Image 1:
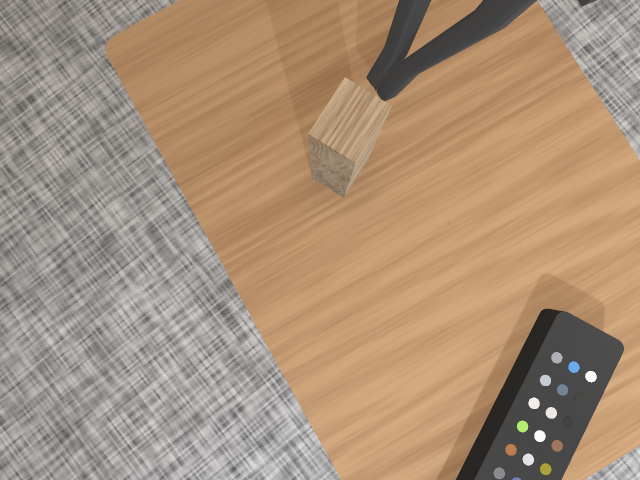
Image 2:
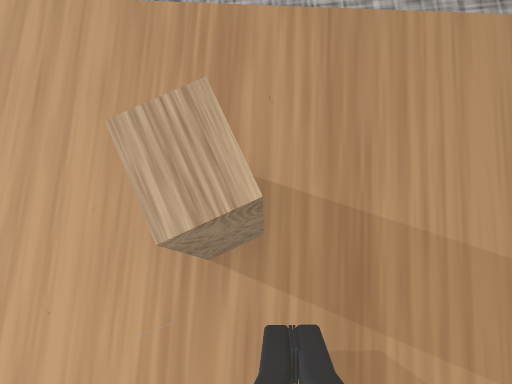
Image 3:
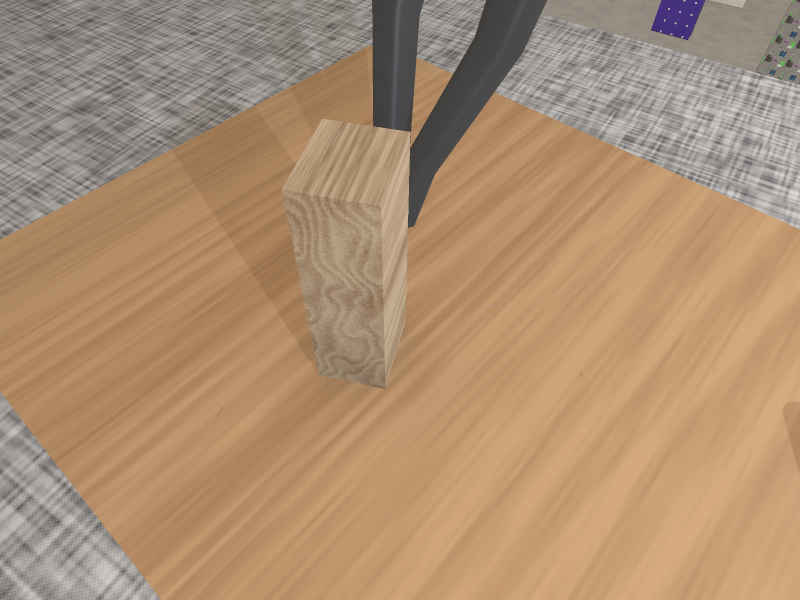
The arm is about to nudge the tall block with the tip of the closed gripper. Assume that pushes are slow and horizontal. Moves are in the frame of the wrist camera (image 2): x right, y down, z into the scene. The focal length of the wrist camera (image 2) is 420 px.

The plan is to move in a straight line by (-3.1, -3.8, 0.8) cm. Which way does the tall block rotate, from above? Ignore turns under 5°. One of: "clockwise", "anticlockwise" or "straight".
clockwise

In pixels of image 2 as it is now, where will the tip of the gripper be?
(213, 239)

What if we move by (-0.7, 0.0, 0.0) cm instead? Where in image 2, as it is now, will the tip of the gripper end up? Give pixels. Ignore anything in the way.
(272, 342)
